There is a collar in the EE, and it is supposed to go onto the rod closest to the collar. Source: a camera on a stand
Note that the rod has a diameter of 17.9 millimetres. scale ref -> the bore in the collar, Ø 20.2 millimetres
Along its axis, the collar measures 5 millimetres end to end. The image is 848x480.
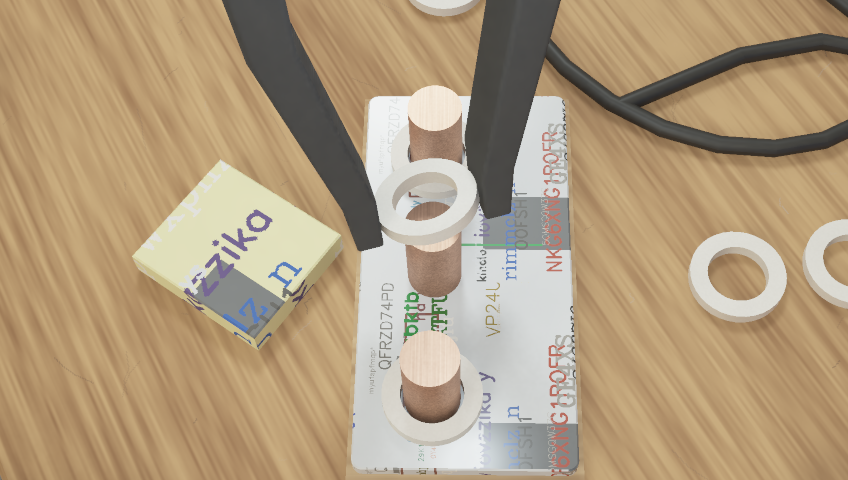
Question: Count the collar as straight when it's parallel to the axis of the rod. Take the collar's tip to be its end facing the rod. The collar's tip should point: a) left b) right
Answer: a

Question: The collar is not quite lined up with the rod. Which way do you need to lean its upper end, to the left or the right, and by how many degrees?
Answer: To the right, 10°

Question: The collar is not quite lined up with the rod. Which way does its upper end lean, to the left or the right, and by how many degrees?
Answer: To the left, 10°

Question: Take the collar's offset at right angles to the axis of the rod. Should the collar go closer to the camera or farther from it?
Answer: Closer

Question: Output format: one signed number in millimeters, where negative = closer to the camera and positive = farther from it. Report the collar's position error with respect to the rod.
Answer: 1.1

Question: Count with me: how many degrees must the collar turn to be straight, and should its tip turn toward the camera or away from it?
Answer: 14 degrees, away from the camera.

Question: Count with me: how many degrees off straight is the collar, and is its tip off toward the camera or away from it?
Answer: 14 degrees, toward the camera.

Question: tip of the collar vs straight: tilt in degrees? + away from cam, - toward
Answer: -14°

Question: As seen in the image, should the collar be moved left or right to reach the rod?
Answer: Right

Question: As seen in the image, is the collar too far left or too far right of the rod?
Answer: Too far left

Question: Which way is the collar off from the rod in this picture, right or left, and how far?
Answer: Left, 1.0 mm
